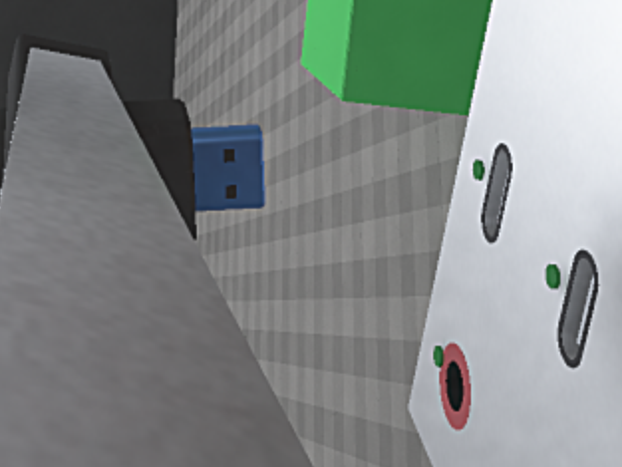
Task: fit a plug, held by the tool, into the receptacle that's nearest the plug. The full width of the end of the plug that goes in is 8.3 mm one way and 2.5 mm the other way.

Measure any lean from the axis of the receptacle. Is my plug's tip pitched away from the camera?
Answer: No.
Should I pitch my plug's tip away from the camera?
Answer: Yes.
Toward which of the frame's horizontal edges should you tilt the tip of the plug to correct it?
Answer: Toward the bottom edge
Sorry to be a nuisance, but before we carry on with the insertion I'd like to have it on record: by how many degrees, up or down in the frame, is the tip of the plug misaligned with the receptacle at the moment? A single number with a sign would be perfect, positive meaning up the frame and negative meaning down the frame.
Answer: +9°
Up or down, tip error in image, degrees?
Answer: Up 9°
